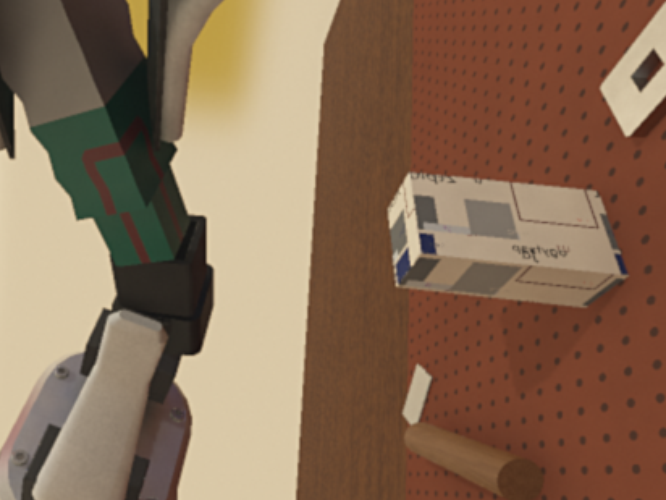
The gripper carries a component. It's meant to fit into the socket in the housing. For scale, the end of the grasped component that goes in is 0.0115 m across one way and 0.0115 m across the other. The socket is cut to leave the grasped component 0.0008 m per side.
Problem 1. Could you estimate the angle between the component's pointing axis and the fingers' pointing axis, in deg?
36

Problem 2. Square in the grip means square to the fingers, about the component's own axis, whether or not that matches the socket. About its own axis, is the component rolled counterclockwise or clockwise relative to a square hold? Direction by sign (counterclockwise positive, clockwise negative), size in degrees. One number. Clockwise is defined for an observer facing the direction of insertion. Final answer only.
-24

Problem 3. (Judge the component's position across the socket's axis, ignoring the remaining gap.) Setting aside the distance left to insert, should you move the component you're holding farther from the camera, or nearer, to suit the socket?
Farther

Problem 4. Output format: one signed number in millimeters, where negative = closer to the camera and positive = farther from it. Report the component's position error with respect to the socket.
-9.0

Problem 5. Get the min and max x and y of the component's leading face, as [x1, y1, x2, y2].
[118, 223, 189, 266]

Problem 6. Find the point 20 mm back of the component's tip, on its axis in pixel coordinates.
(110,140)

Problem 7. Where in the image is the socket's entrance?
(159,235)

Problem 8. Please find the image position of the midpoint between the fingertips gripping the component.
(83,121)

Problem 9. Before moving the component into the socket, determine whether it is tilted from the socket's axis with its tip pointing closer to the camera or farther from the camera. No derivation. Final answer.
closer

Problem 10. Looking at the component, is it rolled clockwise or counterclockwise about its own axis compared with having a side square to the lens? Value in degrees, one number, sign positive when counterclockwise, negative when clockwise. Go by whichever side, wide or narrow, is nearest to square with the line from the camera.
-29

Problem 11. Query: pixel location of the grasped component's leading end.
(154,244)

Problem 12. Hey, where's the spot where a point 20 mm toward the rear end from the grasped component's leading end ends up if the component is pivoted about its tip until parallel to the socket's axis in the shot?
(143,138)

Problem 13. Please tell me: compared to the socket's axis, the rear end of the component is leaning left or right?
left

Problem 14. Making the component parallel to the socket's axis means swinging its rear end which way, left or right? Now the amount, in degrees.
15 degrees right
